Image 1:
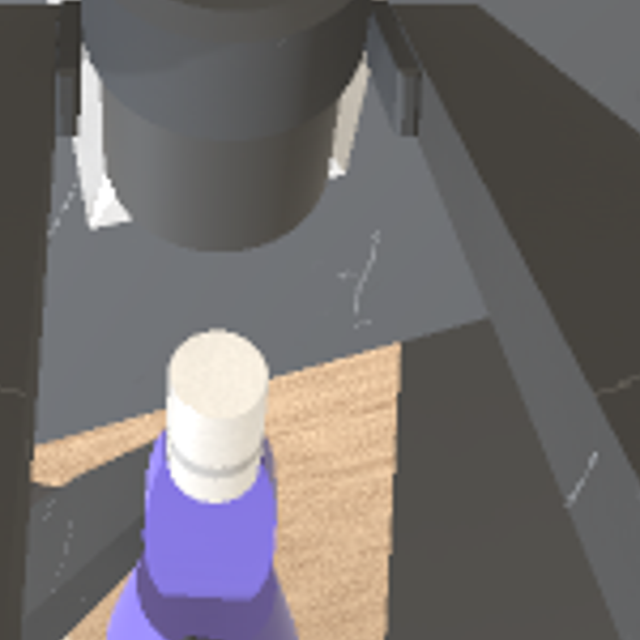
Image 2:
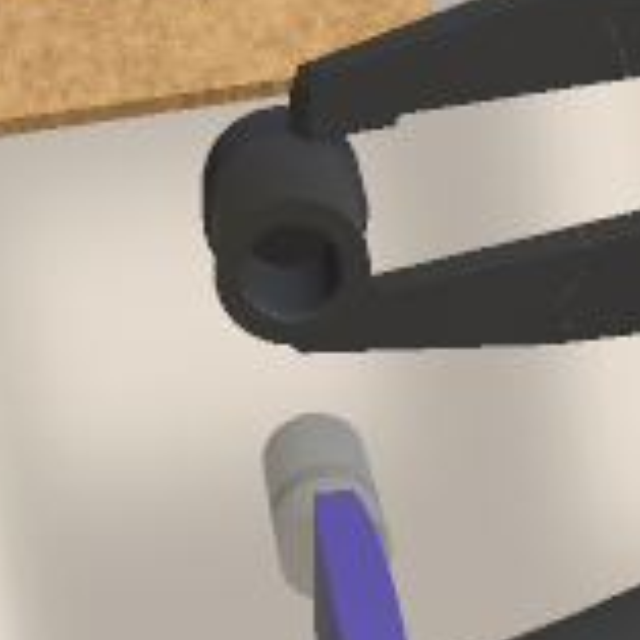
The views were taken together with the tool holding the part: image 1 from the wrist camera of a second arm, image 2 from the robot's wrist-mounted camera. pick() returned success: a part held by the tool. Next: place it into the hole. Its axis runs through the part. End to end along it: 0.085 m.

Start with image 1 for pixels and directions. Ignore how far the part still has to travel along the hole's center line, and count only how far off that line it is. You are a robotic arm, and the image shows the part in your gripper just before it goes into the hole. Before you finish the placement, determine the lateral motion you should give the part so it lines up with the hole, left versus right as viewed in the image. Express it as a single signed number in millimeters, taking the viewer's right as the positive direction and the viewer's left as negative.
-1.7 mm

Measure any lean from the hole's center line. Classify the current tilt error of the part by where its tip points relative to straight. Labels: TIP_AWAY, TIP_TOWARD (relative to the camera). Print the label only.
TIP_AWAY

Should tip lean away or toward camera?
toward

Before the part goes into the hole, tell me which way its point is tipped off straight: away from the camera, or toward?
Away
